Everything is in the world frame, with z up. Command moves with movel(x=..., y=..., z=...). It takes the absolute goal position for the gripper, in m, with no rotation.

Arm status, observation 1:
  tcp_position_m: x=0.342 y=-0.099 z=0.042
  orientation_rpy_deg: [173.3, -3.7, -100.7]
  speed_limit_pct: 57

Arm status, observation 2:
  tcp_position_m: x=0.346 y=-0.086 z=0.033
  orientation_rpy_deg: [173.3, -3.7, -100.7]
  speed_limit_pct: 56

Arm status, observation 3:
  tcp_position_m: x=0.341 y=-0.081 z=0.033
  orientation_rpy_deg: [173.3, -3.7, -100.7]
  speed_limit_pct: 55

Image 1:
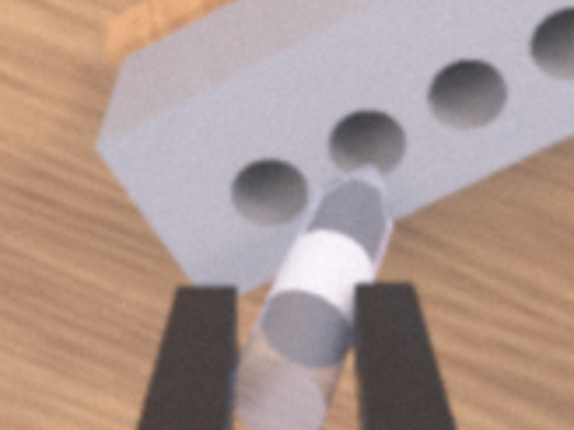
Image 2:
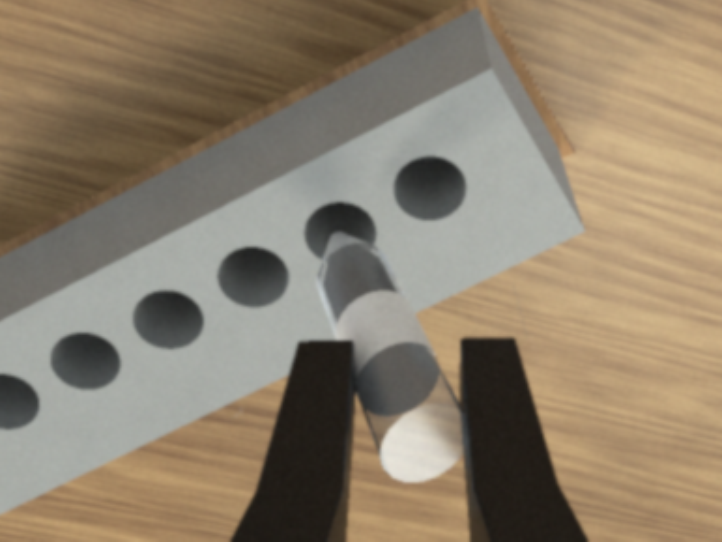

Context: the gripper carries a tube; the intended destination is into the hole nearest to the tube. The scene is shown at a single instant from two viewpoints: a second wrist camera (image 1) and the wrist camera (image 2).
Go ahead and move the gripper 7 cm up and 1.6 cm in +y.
movel(x=0.341, y=-0.065, z=0.103)

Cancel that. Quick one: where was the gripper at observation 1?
x=0.342 y=-0.099 z=0.042
